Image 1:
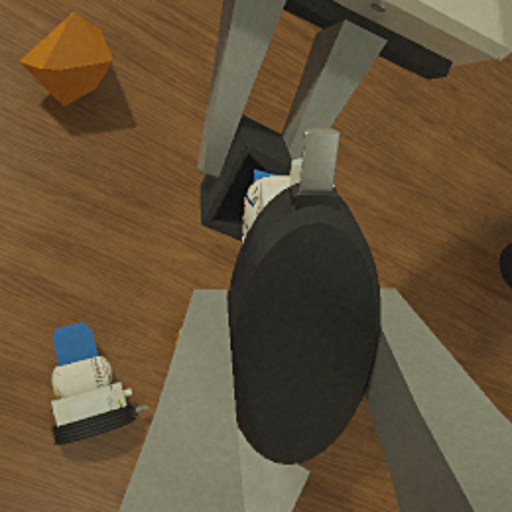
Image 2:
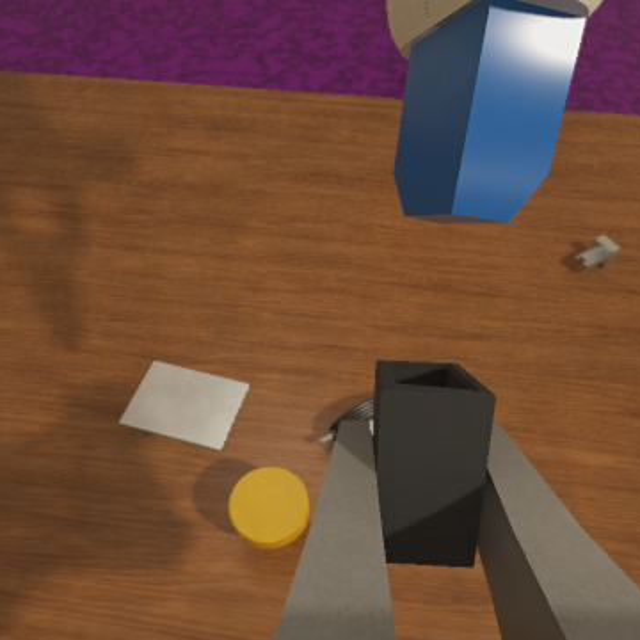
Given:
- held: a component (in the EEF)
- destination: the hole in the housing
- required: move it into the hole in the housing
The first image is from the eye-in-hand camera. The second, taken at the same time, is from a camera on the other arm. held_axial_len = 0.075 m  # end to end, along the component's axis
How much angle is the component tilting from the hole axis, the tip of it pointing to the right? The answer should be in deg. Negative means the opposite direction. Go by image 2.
-6
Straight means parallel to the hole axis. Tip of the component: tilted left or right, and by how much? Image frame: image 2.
Left by 6°
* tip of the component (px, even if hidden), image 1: (272, 206)
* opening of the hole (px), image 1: (246, 197)
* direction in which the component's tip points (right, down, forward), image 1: [0.03, -0.53, 0.85]
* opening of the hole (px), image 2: (426, 374)
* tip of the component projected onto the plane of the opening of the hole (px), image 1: (262, 169)
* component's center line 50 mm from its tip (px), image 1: (288, 290)
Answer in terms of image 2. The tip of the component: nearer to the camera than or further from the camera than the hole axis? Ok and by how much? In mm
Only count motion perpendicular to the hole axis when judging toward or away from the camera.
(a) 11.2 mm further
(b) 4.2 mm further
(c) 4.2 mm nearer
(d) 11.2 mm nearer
d
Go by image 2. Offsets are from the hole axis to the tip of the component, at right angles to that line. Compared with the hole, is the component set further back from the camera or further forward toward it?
Further forward
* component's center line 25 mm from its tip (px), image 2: (482, 38)
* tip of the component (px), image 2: (449, 219)
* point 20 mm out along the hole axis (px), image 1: (251, 224)
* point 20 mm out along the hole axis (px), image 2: (434, 272)
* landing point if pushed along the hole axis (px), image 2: (434, 385)
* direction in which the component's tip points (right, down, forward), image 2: [-0.12, 0.93, 0.34]
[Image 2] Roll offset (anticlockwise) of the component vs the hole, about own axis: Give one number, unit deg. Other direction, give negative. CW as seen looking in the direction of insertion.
25
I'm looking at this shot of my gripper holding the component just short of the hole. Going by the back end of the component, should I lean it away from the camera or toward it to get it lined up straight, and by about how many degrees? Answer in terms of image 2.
Away from the camera, 2°
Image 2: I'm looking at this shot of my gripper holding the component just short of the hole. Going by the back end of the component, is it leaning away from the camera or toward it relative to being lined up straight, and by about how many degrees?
Toward the camera, 2°
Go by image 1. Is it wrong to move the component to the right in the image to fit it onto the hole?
Yes
